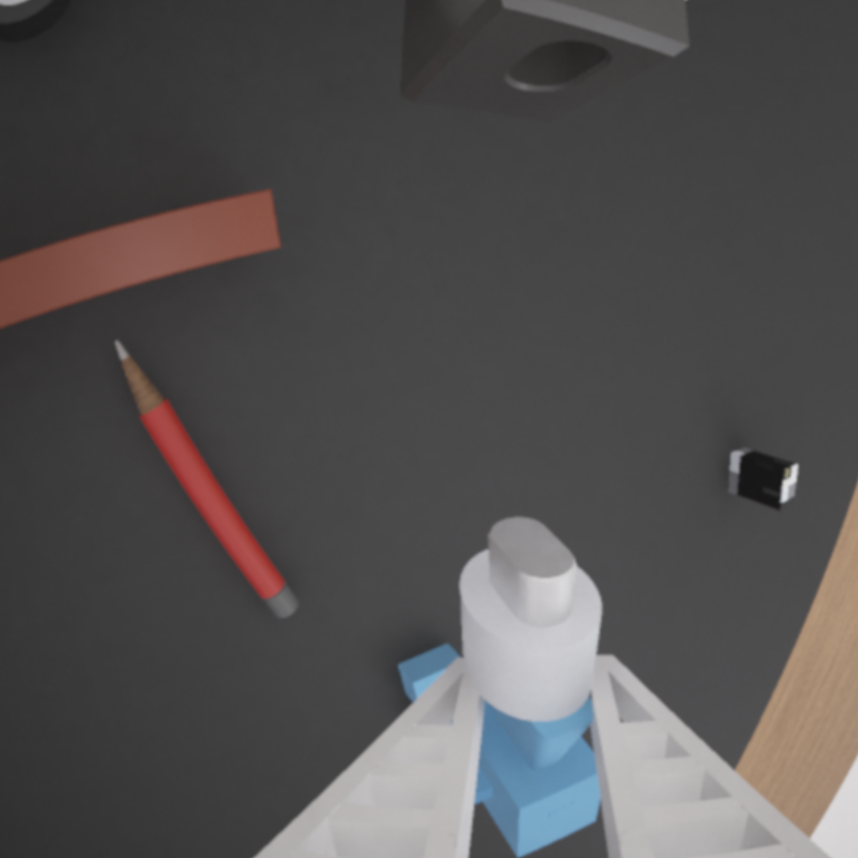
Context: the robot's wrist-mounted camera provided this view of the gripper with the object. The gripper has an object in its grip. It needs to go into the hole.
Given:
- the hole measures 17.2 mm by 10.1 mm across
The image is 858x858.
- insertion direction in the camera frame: [-0.01, -0.99, -0.13]
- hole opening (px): [556, 68]
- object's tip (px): [531, 545]
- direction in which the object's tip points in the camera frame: [0.03, -0.91, -0.42]
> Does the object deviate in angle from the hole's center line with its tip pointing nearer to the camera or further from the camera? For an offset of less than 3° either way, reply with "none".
nearer
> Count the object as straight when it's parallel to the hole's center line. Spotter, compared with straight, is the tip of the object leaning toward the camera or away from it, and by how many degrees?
Toward the camera, 17°
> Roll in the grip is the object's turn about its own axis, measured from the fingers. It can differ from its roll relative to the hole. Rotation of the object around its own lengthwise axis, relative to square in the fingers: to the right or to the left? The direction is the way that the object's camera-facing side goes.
right
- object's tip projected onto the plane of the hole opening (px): [525, 61]
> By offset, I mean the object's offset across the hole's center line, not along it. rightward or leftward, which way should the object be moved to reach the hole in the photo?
rightward
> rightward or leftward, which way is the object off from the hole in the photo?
leftward
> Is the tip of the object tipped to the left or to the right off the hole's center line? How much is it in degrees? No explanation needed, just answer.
right, 3°
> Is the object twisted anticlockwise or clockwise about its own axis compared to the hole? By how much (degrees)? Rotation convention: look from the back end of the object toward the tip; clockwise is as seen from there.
0°
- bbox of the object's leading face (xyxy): [490, 517, 574, 578]
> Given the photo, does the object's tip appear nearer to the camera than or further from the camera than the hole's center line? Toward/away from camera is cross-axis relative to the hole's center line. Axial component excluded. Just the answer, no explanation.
nearer
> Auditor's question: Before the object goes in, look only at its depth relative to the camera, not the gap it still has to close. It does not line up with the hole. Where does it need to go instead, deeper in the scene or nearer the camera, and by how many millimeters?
Deeper in the scene, 2.5 mm
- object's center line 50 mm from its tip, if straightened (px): [535, 815]
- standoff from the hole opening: 66.8 mm
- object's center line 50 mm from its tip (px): [523, 754]
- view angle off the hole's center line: 65°
